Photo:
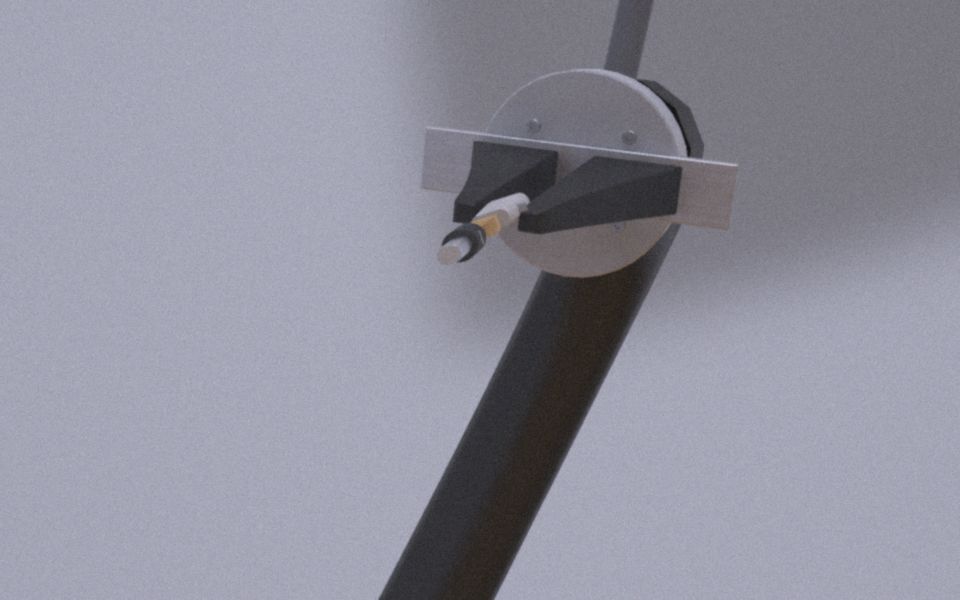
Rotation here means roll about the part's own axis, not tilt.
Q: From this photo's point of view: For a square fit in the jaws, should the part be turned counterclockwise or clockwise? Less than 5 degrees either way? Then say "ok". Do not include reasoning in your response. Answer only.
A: clockwise
